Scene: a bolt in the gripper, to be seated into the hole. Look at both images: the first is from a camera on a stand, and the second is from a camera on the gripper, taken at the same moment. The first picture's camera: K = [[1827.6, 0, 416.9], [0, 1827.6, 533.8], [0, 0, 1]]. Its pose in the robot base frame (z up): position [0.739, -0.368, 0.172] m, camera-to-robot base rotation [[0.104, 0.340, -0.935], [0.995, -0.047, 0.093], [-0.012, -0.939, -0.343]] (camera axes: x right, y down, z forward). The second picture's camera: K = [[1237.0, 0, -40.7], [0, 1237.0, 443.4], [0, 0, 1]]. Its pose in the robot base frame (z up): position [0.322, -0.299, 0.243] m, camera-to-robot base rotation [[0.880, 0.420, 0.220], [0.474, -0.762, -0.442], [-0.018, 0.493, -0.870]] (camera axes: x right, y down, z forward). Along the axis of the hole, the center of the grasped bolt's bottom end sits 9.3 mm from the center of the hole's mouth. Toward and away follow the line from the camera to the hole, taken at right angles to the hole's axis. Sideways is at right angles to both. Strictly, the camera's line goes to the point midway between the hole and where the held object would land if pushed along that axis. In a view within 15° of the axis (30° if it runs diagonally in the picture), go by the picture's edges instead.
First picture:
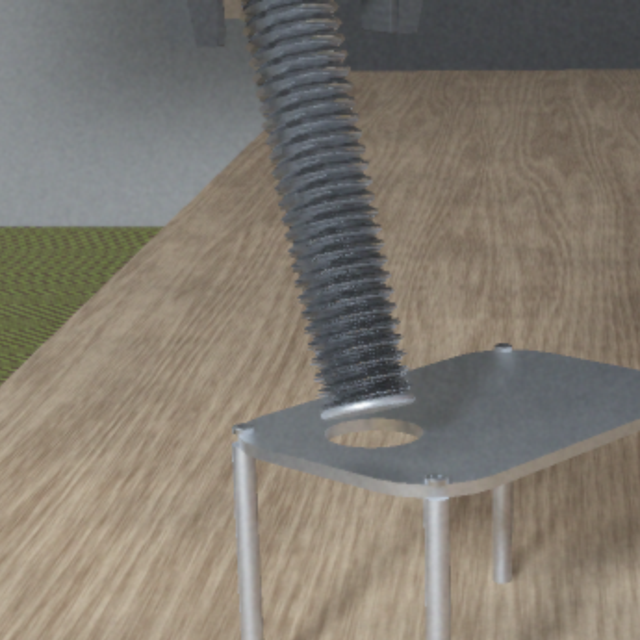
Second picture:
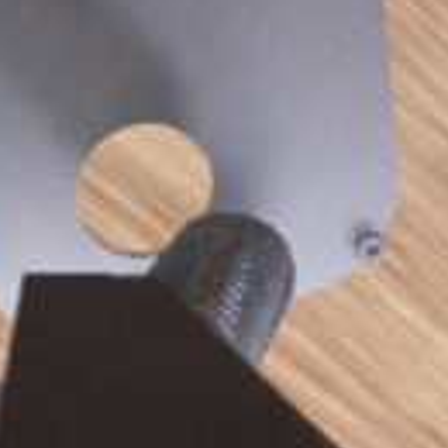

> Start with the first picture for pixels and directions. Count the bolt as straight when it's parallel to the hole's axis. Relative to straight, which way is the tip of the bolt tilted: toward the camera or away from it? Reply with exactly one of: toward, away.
toward

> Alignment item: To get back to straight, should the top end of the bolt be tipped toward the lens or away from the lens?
The top end should be tipped 19° toward the lens.

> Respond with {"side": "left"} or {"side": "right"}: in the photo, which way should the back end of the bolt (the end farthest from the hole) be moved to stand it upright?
{"side": "right"}

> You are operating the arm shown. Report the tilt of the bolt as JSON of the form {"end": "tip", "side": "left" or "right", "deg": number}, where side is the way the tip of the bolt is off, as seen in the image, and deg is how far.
{"end": "tip", "side": "right", "deg": 10}

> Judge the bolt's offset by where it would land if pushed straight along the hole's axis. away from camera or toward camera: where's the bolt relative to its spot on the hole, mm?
toward camera, 15.4 mm

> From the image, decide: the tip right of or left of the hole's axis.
Left
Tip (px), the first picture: (369, 410)
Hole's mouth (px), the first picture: (373, 432)
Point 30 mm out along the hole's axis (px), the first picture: (370, 292)
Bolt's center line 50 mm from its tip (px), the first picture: (319, 165)
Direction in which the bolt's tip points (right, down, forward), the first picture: [0.20, 0.98, 0.02]
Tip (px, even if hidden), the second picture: (231, 272)
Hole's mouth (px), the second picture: (144, 193)
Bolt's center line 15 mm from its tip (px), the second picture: (208, 306)
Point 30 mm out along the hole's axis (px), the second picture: (170, 265)
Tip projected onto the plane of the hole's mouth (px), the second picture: (221, 249)
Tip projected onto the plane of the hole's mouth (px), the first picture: (370, 454)
